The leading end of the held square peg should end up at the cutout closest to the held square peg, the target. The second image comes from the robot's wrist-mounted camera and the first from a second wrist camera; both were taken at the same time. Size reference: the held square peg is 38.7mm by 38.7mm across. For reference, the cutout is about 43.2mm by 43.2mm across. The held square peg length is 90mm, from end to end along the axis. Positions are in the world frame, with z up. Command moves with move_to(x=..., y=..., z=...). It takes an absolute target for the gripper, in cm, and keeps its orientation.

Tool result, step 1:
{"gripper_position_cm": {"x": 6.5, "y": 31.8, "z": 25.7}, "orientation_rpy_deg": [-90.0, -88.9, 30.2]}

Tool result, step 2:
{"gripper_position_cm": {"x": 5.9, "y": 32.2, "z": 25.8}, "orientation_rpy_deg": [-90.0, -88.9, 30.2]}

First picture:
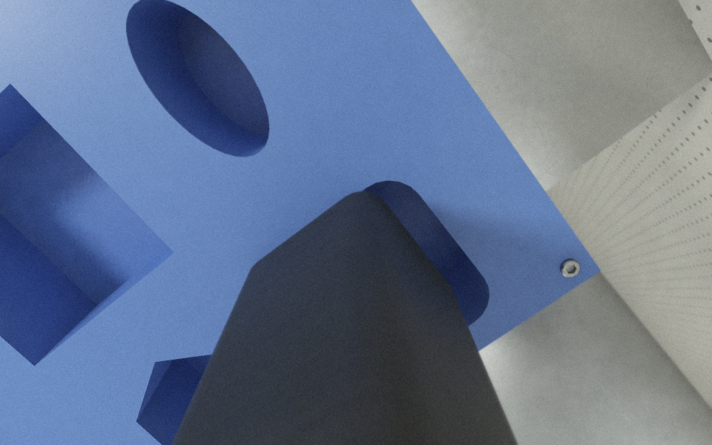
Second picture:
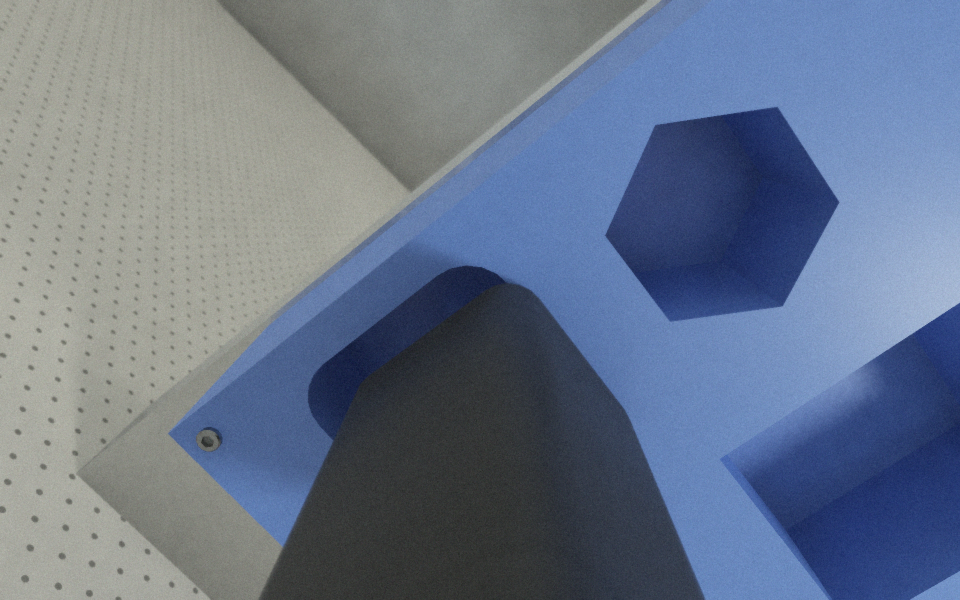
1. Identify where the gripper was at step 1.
{"x": 6.5, "y": 31.8, "z": 25.7}
